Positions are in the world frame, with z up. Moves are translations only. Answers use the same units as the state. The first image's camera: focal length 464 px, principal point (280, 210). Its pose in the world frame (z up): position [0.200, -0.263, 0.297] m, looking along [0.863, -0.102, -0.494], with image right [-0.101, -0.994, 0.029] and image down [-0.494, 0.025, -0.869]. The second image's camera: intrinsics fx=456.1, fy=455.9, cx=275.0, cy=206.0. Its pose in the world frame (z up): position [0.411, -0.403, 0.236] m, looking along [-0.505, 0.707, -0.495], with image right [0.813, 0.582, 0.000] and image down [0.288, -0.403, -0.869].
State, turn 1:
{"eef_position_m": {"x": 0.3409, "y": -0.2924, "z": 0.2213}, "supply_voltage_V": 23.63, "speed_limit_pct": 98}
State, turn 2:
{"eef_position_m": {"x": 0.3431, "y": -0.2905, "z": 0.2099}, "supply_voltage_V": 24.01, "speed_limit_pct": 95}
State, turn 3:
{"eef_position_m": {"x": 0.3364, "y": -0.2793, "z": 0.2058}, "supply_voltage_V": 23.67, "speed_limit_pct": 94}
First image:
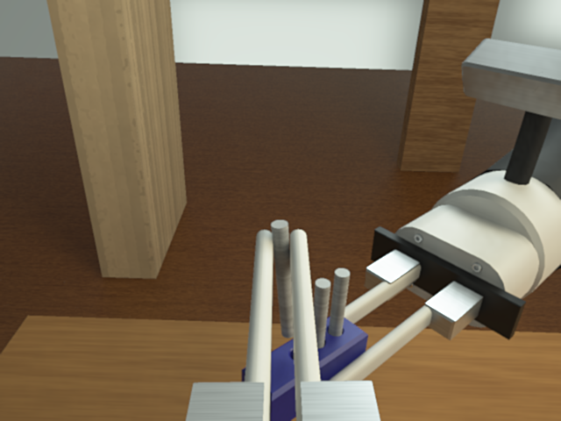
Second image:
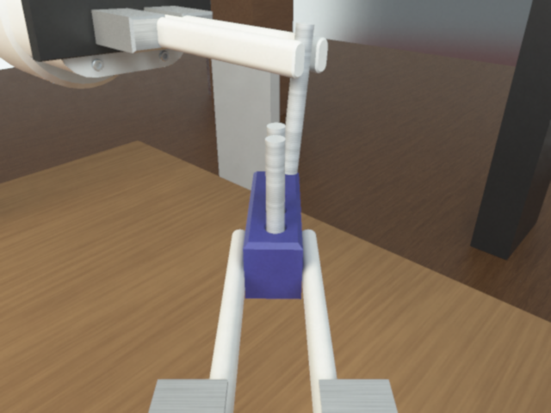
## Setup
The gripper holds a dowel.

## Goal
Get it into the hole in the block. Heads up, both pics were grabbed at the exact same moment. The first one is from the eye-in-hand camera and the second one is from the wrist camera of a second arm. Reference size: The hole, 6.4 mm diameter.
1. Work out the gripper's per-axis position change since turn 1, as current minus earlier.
{"x": -0.0045, "y": 0.0131, "z": -0.0155}
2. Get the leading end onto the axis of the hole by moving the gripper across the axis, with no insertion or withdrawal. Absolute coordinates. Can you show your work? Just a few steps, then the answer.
Now at {"x": 0.3364, "y": -0.2793, "z": 0.2058}
Move by {"x": -0.0028, "y": -0.0036, "z": 0.0000}
x: 0.3364 - 0.0028 = 0.3336
y: -0.2793 - 0.0036 = -0.2829
z: 0.2058 + 0.0000 = 0.2058
Answer: {"x": 0.3336, "y": -0.2829, "z": 0.2058}
